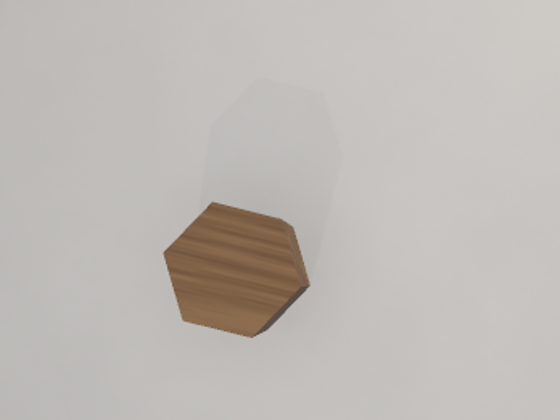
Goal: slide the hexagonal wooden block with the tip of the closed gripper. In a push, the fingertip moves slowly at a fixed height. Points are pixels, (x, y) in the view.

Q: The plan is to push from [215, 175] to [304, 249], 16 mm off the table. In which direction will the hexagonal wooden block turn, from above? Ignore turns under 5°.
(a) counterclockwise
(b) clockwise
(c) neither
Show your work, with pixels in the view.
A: In the view, it goes mostly right.
The center of mass is at [242, 270].
The push's line passes above the center of mass.
Pushing right, above the center of mass, turns it clockwise.
Answer: b
